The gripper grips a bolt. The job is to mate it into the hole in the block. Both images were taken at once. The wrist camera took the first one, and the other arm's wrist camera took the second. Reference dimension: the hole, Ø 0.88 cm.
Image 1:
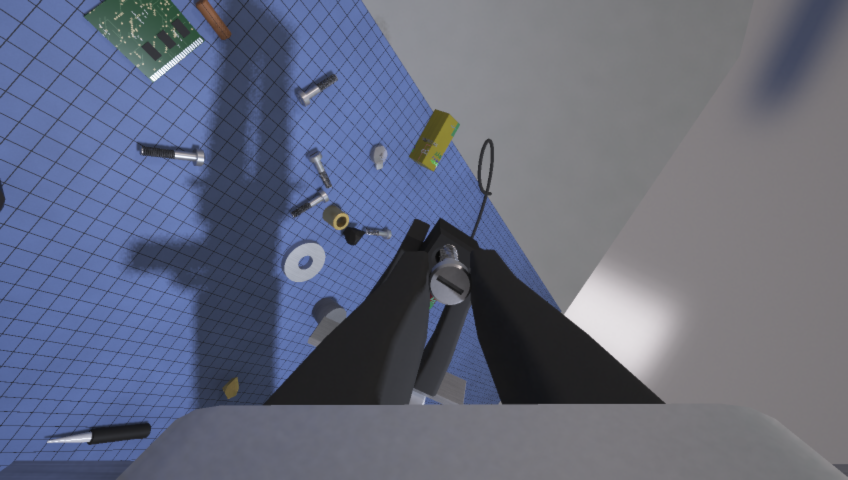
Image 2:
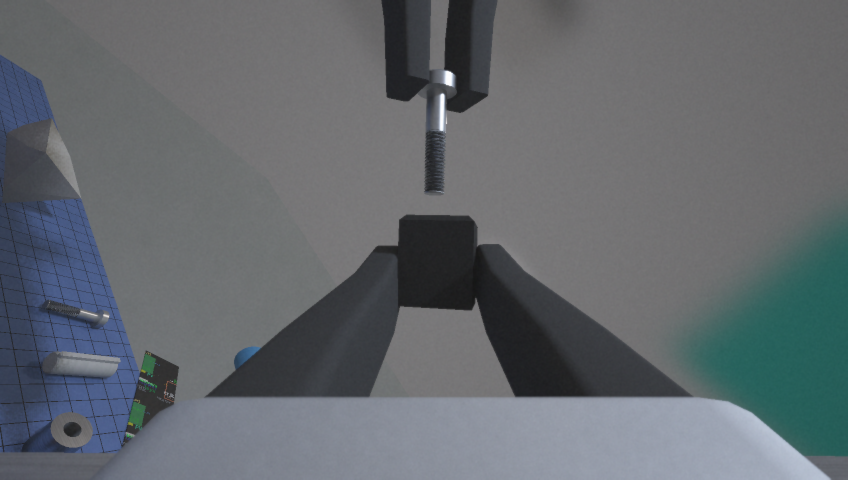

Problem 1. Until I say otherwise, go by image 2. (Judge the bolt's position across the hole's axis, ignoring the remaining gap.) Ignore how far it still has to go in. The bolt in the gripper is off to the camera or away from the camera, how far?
Away from the camera, 6.0 mm.
